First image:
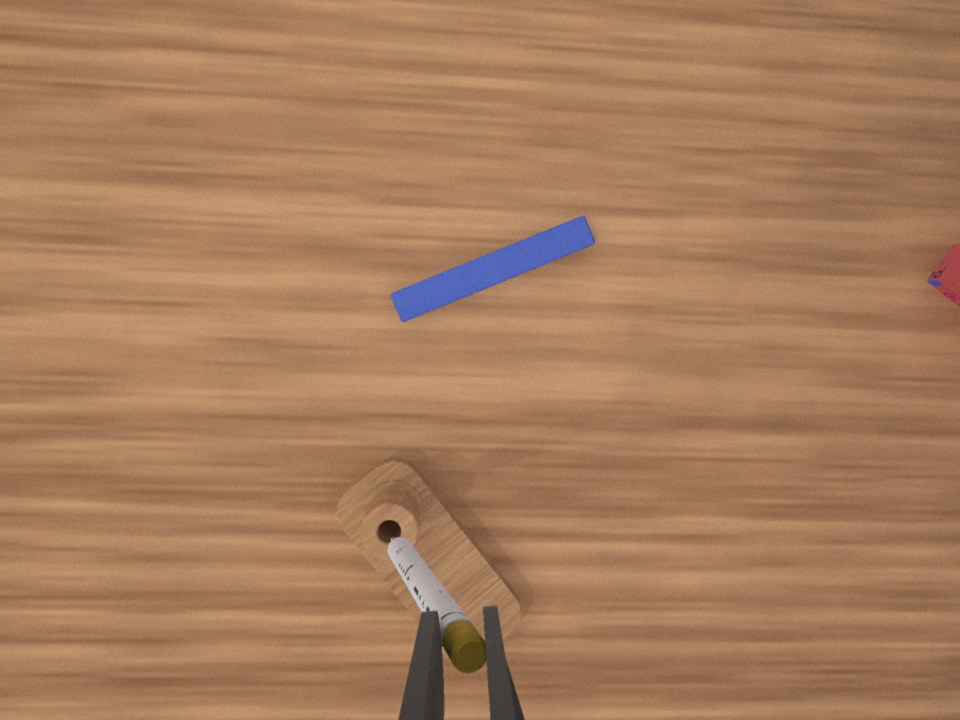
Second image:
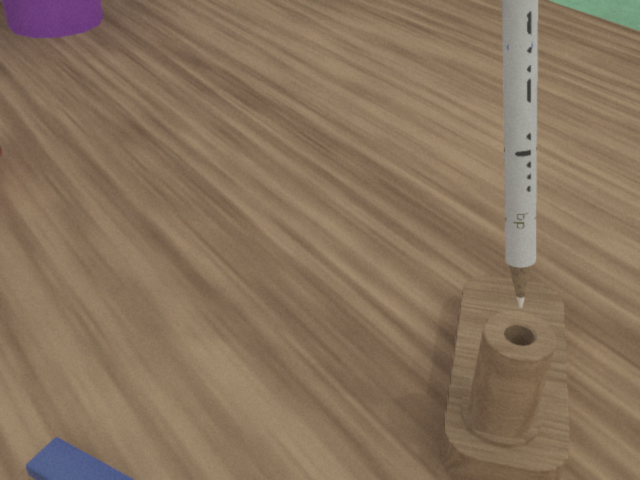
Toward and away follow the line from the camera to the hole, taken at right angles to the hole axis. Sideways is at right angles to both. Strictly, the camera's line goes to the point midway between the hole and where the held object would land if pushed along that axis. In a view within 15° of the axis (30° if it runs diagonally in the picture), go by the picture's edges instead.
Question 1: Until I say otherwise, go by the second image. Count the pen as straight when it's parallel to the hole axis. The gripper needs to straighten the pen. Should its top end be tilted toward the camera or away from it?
toward
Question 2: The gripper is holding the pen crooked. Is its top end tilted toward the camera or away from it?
away
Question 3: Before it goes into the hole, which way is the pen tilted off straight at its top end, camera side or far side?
Far side
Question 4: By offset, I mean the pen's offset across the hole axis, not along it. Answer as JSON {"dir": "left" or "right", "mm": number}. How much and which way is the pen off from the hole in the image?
{"dir": "left", "mm": 1}
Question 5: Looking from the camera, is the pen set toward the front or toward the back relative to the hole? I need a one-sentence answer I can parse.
It is set toward the back.
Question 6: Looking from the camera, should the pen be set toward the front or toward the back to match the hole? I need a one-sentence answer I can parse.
It should be set toward the front.
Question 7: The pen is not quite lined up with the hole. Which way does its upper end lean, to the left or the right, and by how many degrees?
To the left, 11°
